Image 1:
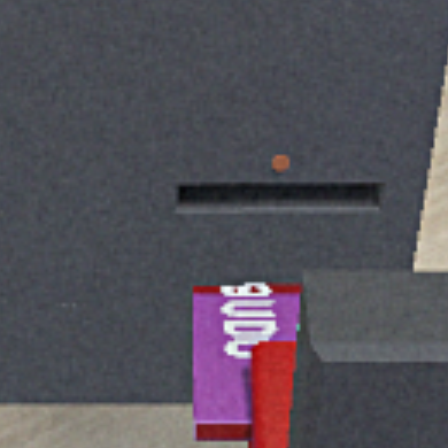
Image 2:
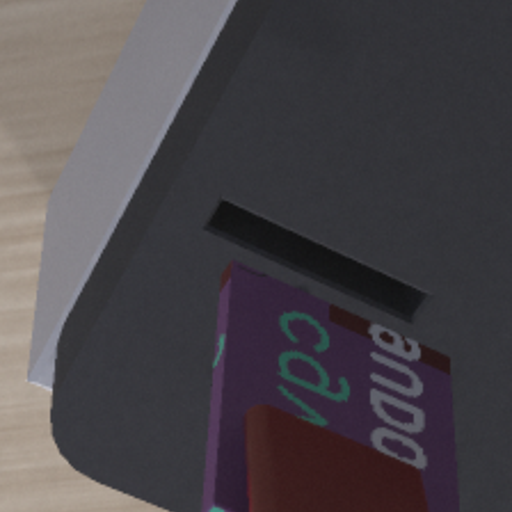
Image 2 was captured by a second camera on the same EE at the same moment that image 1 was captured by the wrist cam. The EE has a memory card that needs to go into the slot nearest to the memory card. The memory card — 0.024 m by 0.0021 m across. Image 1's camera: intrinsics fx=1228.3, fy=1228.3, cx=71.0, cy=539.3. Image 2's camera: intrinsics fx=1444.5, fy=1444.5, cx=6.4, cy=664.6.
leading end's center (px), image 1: [295, 292]
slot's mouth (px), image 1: [277, 197]
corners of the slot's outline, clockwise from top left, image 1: [177, 187], [381, 185], [378, 208], [177, 209]
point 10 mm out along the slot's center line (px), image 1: [281, 240]
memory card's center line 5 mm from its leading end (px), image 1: [298, 310]
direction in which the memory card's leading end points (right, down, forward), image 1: [0.07, -0.58, 0.81]
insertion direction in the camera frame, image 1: [0.07, -0.70, 0.71]
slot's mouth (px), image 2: [319, 262]
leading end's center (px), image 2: [336, 315]
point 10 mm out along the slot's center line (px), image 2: [327, 311]
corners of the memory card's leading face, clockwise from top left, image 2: [232, 257], [449, 355], [436, 370], [221, 274]
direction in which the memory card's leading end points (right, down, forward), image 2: [0.14, -0.79, 0.60]
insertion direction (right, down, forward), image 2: [0.07, -0.70, 0.71]
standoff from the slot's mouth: 16 mm
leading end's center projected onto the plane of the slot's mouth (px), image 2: [323, 232]
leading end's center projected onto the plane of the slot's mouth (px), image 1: [288, 220]
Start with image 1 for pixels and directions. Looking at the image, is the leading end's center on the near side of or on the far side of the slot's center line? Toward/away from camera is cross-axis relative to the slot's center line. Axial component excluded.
far side
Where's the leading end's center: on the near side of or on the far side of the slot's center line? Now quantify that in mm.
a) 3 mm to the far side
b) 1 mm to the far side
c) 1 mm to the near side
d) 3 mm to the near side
a
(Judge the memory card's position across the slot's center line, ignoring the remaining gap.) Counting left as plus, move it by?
1 mm
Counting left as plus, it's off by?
-1 mm
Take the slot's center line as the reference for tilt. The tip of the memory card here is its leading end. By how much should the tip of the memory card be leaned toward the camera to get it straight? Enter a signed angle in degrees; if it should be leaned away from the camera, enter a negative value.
9°
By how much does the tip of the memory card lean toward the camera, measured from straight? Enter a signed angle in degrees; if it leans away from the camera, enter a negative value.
-9°
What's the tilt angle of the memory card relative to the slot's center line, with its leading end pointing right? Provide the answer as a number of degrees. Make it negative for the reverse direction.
-2
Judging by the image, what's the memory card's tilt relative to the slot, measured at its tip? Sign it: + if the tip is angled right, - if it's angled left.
-2°
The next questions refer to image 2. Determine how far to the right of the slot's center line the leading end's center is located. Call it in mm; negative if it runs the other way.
1
